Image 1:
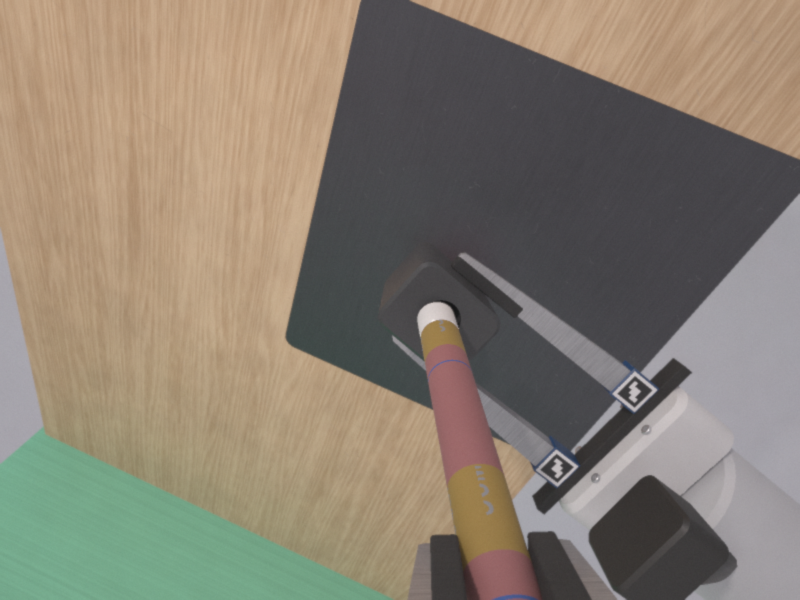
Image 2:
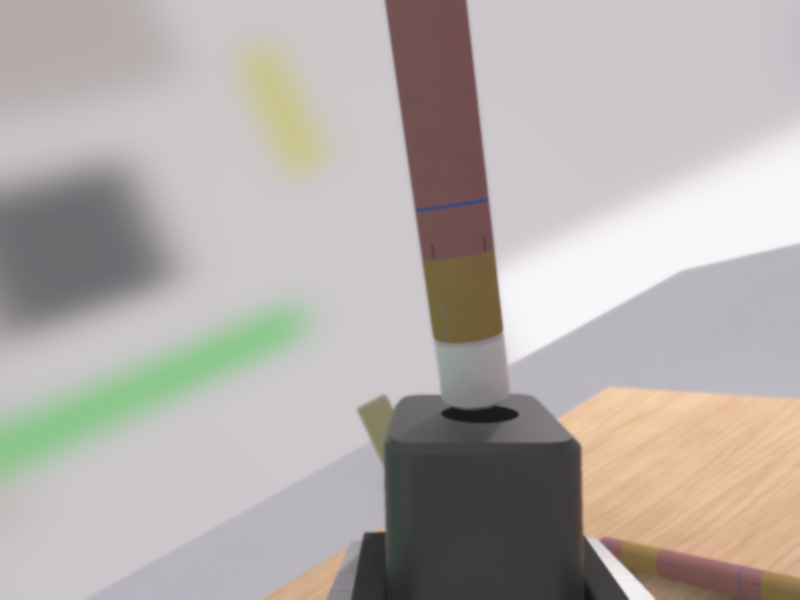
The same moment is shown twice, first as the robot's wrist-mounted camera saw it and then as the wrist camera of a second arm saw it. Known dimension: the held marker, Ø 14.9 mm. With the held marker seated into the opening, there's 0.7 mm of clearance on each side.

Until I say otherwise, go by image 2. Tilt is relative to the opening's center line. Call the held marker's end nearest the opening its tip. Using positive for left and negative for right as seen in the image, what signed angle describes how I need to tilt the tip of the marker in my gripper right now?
6°

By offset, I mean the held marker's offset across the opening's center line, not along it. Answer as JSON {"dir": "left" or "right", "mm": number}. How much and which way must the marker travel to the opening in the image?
{"dir": "right", "mm": 0.6}

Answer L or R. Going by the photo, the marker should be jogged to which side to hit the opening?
R

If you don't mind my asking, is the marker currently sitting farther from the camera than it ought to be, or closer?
farther

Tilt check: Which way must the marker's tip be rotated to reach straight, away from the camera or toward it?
The tip must be rotated 12° toward the camera.

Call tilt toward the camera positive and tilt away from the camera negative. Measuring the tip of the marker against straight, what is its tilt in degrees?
-12°
